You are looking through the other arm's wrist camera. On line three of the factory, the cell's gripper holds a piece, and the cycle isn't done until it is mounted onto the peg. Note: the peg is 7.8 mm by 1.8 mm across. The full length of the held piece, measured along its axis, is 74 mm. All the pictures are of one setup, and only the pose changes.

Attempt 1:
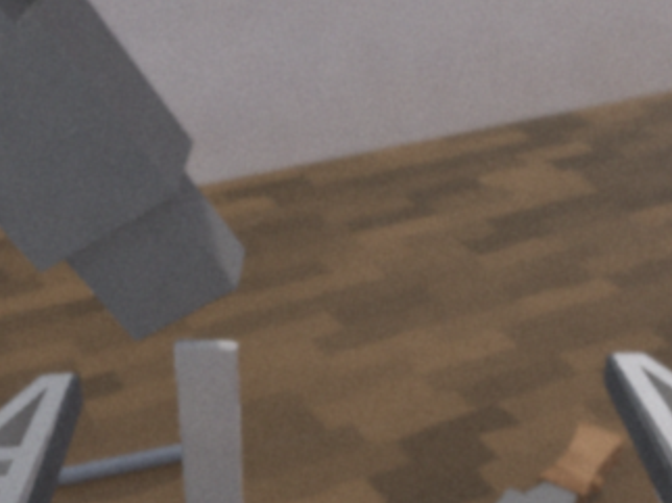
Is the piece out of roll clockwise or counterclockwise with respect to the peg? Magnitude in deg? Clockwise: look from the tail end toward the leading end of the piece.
0.3 degrees clockwise

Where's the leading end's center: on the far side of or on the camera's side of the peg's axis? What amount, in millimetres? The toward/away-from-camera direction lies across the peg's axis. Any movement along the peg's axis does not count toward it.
0.3 mm to the far side

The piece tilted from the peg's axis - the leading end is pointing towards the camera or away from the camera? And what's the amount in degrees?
4.9 degrees towards

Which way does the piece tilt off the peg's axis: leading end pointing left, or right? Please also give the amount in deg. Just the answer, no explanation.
32.9 degrees right

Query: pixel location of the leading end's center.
[191, 296]

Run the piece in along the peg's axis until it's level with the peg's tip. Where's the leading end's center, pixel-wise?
[194, 341]

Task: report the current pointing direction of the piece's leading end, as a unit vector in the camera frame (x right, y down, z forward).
[0.53, 0.69, 0.49]

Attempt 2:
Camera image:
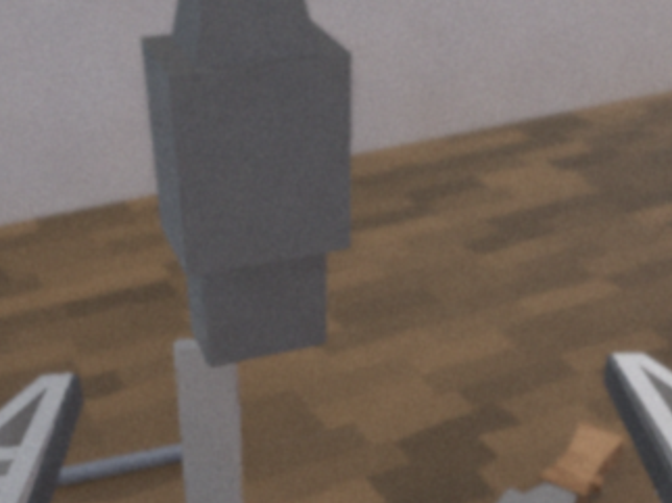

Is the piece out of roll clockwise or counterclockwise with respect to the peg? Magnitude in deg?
22.2 degrees counterclockwise

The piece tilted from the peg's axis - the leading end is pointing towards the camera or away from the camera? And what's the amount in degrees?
0.3 degrees towards

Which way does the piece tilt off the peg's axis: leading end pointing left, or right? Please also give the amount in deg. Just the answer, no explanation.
1.5 degrees right

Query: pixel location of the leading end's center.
[258, 337]

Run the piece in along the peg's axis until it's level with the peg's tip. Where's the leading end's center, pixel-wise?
[258, 340]

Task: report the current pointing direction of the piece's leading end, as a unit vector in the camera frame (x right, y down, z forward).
[0.00, 0.82, 0.58]

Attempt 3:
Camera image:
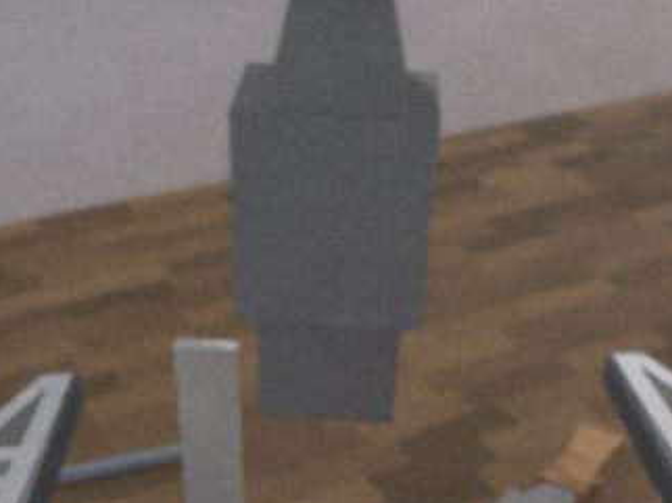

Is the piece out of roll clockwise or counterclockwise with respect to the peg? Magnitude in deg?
1.4 degrees clockwise

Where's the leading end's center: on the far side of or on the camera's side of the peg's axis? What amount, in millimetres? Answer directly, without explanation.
12.2 mm to the camera's side

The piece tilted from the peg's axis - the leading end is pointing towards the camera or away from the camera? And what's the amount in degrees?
0.4 degrees away

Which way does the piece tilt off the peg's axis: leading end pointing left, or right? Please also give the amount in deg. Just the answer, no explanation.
0.4 degrees left

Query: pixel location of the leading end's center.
[327, 397]

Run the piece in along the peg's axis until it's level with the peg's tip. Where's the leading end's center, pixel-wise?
[327, 399]

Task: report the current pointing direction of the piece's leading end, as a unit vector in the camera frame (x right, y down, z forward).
[-0.03, 0.81, 0.59]

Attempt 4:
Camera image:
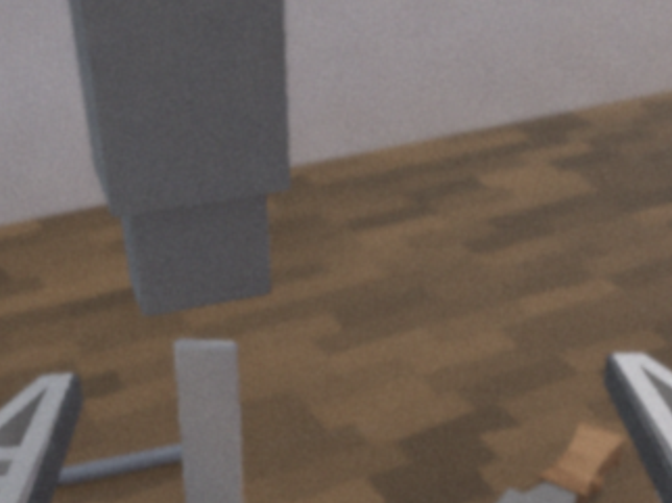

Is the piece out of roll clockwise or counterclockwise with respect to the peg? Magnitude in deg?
20.8 degrees counterclockwise

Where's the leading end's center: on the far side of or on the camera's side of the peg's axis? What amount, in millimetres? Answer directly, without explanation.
1.9 mm to the camera's side

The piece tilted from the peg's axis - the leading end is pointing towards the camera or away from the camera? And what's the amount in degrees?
0.8 degrees away

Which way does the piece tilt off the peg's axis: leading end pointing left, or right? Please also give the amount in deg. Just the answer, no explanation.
1.8 degrees right

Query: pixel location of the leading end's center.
[200, 287]

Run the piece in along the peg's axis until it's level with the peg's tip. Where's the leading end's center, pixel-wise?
[203, 350]

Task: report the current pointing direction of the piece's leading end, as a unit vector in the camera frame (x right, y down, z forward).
[0.01, 0.80, 0.59]

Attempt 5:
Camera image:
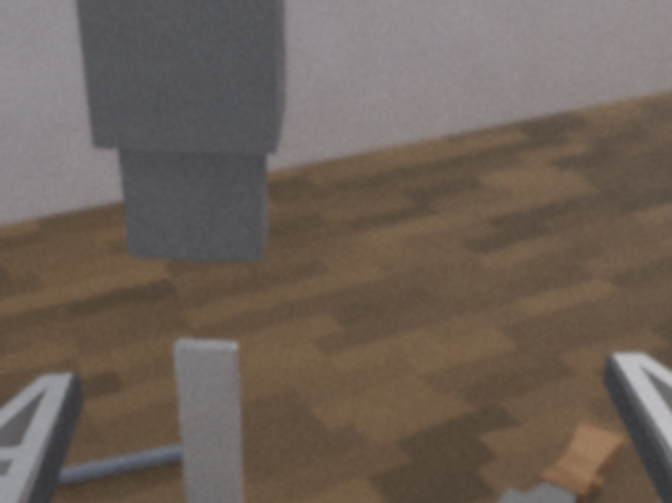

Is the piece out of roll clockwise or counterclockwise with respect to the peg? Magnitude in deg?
0.0 degrees

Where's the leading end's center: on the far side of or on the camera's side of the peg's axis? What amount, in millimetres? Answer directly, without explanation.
0.0 mm

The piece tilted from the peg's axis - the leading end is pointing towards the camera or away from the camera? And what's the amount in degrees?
0.0 degrees

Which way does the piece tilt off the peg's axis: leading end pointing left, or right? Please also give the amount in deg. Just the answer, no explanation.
0.0 degrees

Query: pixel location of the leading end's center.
[199, 242]

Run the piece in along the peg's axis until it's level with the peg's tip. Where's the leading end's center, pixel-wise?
[205, 342]

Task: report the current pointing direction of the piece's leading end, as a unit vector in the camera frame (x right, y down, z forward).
[-0.02, 0.81, 0.58]

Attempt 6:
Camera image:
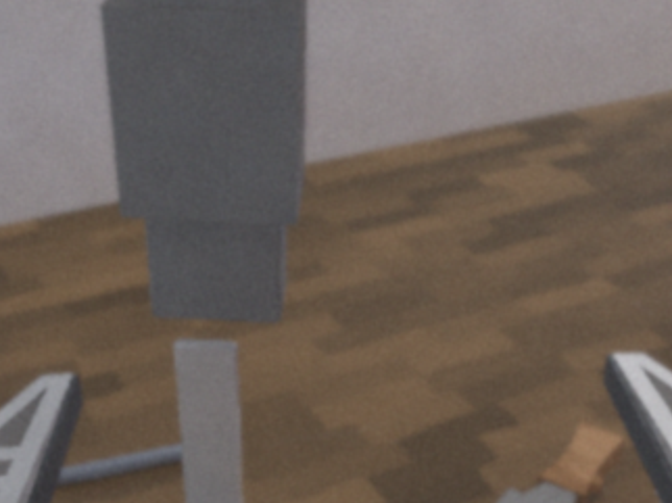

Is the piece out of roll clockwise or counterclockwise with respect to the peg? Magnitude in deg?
0.7 degrees clockwise

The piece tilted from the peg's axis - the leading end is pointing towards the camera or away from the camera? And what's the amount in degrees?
0.4 degrees towards

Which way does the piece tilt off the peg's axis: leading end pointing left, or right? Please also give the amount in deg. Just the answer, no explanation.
0.3 degrees left

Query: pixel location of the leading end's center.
[220, 301]

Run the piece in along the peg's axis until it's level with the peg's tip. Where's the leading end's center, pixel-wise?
[222, 341]

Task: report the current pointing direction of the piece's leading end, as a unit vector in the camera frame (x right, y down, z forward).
[-0.02, 0.82, 0.57]

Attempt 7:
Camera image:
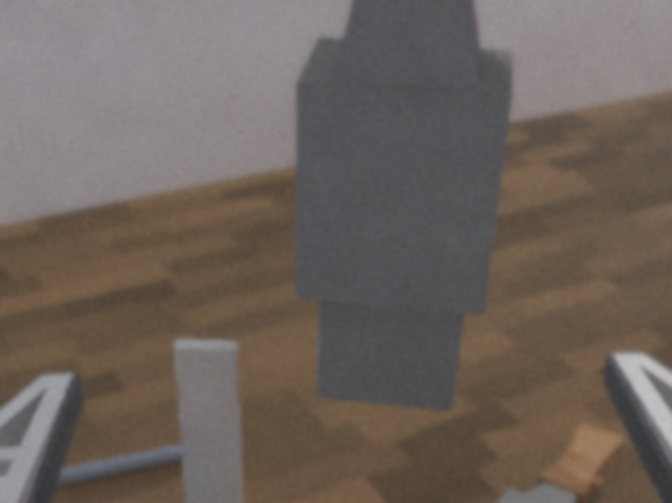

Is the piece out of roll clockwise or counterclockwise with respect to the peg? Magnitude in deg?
6.3 degrees clockwise

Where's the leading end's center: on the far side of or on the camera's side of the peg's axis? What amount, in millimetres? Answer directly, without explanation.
12.4 mm to the camera's side

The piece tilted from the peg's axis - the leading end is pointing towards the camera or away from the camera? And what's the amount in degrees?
0.0 degrees

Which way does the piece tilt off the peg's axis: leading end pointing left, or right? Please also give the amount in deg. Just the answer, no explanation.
0.0 degrees

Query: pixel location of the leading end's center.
[387, 382]

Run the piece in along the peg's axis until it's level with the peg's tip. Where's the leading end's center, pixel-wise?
[386, 403]

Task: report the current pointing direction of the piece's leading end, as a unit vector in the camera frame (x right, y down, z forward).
[-0.02, 0.81, 0.58]
